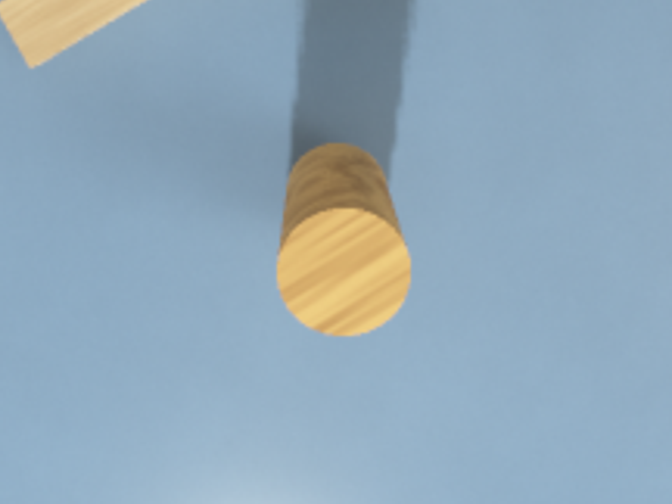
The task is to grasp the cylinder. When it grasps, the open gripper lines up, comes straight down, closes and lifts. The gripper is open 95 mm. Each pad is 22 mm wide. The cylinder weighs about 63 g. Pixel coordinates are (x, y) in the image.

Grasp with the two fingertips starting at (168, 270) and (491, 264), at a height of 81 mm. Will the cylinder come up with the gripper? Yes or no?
Yes
